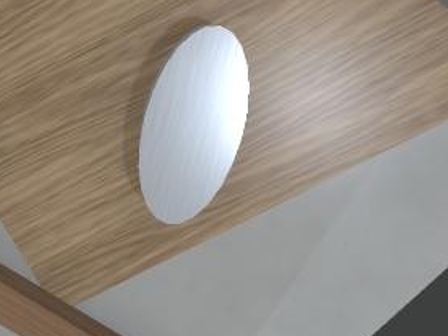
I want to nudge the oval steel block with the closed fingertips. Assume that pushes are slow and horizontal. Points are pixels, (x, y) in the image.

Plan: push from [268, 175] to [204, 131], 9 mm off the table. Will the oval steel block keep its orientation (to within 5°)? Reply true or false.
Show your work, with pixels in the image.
In the image, it goes mostly left.
The center of mass is at [190, 123].
The push's line passes through the center of mass.
Pushing left, through the center of mass, slides it with almost no turn.
Answer: true
